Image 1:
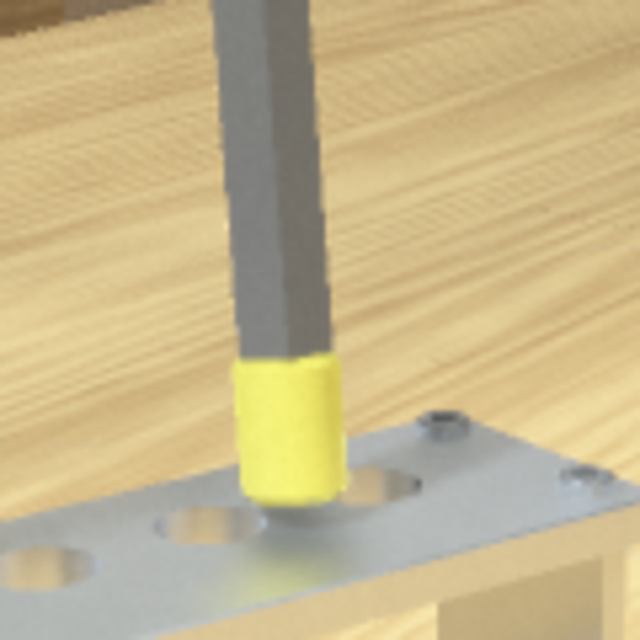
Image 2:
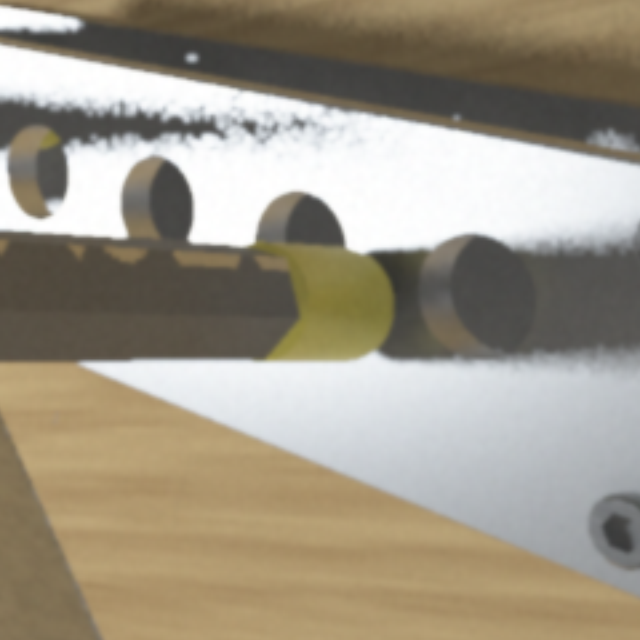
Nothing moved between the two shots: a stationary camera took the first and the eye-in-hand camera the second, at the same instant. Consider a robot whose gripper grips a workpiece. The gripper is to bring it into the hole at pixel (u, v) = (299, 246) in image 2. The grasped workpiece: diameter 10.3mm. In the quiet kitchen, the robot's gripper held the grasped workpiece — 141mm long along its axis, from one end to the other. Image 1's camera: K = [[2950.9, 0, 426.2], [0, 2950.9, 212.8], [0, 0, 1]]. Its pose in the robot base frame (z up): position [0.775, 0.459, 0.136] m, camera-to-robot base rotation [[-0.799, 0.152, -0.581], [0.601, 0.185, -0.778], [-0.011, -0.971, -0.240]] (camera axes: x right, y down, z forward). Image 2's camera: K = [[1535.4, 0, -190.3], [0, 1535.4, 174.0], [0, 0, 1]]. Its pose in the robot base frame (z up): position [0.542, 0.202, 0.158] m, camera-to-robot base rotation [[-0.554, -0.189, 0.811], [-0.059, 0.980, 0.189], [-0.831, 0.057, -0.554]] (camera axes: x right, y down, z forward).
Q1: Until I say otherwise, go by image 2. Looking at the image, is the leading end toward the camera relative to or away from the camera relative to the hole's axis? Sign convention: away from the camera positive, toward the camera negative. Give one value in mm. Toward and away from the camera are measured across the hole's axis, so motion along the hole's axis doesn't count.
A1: -6
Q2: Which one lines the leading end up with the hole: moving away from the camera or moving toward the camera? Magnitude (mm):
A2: Away, 6 mm
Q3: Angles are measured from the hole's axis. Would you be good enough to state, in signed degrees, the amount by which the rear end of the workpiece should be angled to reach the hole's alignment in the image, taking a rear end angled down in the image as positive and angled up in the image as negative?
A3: +7°
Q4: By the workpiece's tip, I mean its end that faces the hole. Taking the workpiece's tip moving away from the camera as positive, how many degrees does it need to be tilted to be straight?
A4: -4°
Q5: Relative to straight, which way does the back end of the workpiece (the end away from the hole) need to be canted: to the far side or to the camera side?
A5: Far side
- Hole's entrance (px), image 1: (210, 525)
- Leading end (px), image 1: (296, 497)
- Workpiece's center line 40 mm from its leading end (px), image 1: (265, 80)
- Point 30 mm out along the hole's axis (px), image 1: (201, 219)
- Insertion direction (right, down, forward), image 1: [0.01, 0.97, 0.24]
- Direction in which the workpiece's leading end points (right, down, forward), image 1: [0.07, 0.99, 0.12]
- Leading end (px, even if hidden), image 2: (348, 304)
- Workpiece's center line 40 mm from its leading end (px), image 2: (32, 294)
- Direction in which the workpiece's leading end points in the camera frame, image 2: [0.80, 0.07, 0.60]
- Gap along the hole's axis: 2 mm
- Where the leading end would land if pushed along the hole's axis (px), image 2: (363, 302)
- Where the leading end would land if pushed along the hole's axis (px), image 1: (296, 517)
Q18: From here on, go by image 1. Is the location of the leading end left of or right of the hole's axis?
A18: Right
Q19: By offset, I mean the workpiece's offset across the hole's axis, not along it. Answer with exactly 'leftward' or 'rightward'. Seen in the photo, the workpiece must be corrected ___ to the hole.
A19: leftward
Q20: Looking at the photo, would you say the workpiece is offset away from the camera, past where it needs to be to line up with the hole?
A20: Yes
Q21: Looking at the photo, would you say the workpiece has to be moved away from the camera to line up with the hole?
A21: No
